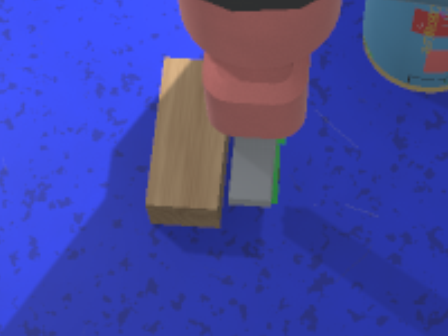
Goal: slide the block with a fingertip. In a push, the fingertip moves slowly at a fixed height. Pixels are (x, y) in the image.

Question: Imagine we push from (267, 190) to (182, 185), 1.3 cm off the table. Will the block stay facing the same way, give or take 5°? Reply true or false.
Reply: false
